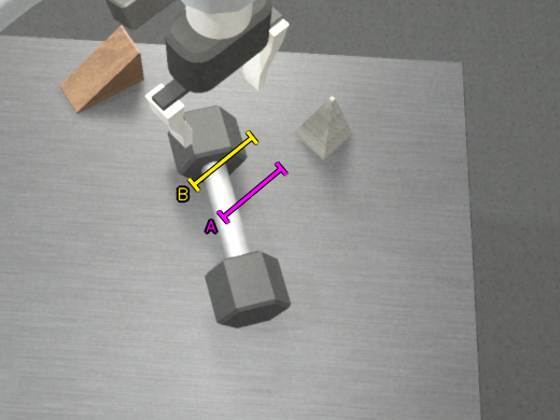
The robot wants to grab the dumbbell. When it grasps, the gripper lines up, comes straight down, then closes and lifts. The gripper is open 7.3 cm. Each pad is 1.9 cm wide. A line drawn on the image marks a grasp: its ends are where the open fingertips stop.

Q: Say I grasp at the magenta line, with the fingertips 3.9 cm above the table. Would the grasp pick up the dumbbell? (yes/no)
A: no
